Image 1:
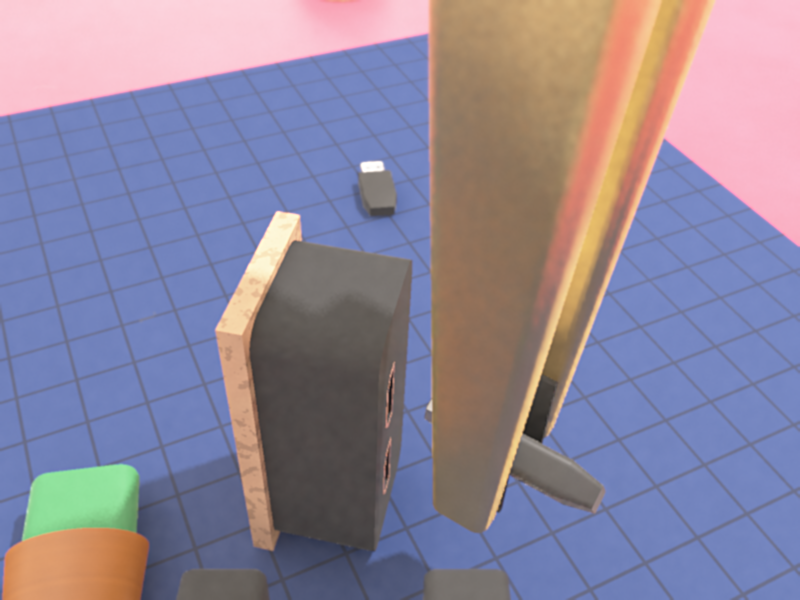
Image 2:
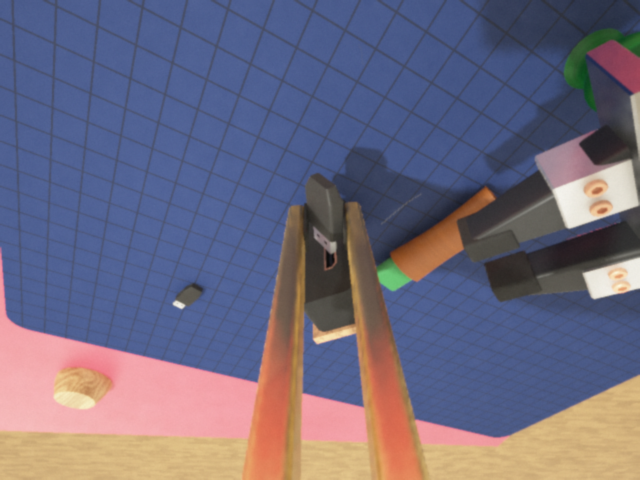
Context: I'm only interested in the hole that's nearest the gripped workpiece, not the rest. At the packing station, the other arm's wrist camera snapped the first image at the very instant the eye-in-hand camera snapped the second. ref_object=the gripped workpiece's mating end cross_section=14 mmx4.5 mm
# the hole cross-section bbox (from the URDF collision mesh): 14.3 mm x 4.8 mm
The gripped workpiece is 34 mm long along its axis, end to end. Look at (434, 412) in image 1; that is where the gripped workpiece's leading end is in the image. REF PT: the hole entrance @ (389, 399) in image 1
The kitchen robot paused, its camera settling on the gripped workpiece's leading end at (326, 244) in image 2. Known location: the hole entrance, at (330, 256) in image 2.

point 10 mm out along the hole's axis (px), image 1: (439, 408)
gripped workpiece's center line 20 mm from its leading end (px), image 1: (526, 461)
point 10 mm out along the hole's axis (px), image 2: (321, 242)
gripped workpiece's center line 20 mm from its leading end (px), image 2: (324, 209)
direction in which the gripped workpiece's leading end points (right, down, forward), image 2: [0.06, 0.76, 0.65]
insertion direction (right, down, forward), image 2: [0.42, 0.69, 0.59]
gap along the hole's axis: 9.5 mm
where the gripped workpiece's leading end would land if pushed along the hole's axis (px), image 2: (334, 257)
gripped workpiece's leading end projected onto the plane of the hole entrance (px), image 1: (387, 403)
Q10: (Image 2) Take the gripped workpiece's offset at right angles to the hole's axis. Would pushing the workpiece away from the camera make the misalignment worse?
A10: No
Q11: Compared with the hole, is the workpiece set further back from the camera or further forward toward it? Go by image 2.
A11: Further forward
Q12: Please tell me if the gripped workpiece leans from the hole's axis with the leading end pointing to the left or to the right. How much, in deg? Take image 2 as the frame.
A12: 20 deg left
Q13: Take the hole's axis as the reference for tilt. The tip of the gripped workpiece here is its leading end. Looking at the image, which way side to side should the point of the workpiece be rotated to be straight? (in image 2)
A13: Right
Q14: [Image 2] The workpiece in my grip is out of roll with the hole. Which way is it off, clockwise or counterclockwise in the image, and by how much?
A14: Counterclockwise, by 32°.
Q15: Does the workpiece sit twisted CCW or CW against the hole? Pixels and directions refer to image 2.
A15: It sits twisted 32° CCW.
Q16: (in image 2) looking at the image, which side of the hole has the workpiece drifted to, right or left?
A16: right
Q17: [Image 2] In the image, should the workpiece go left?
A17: Yes
